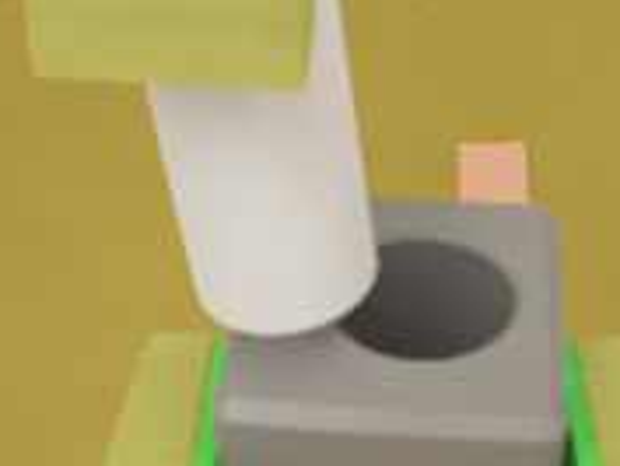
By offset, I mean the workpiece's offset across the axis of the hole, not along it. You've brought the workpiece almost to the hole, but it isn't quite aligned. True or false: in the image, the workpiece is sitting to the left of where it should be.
True
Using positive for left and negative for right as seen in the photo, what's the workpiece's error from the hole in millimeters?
+13 mm
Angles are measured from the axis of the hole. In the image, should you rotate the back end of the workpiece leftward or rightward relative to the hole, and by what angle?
Rightward, 7°
